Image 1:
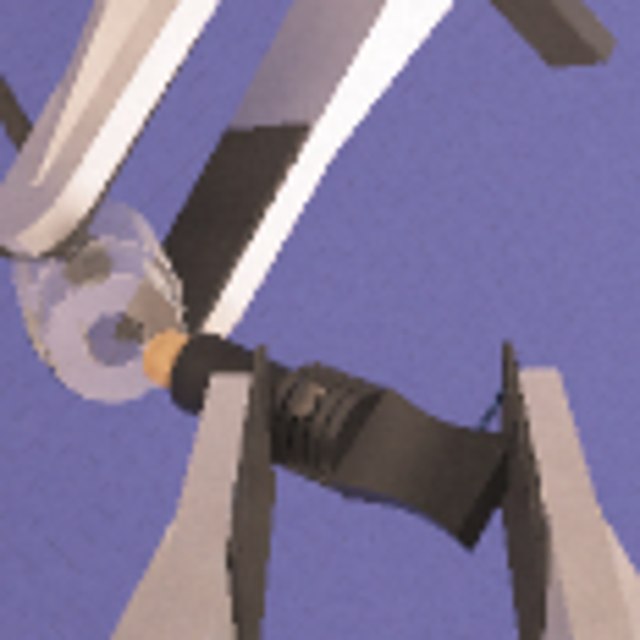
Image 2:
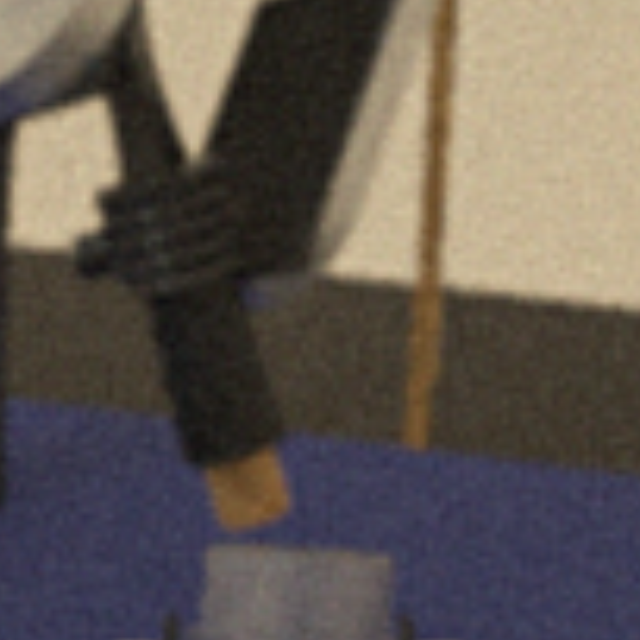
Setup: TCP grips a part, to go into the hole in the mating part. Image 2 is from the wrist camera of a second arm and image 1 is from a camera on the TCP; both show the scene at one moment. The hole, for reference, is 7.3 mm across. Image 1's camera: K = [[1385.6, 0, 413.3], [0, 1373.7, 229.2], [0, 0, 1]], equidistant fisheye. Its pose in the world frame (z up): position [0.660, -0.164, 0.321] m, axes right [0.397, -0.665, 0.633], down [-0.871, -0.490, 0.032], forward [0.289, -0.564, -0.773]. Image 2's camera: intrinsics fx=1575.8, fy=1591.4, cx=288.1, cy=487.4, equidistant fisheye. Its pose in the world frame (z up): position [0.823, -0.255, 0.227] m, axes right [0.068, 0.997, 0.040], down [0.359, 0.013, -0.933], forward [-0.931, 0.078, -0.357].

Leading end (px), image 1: [162, 356]
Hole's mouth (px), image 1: [115, 341]
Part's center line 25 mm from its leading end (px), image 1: [309, 418]
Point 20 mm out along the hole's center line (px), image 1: [145, 419]
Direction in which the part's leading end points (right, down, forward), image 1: [-0.78, -0.22, 0.59]
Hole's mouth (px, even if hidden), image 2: [301, 552]
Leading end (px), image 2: [255, 514]
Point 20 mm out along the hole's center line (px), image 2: [315, 348]
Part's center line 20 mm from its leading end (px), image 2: [197, 315]
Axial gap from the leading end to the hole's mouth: 3.2 mm
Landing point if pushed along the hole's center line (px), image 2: [252, 547]
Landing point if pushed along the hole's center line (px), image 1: [157, 345]
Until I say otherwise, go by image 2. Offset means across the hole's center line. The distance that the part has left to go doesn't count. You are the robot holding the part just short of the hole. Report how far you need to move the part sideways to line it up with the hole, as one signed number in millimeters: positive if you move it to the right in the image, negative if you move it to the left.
+4.7 mm
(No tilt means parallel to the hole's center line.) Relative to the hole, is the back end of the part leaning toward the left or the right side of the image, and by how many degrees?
Toward the left side, 19 degrees
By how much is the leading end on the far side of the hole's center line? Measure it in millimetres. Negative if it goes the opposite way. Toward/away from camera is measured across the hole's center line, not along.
-2.7
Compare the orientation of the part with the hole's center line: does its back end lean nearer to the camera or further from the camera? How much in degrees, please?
Nearer, 24°
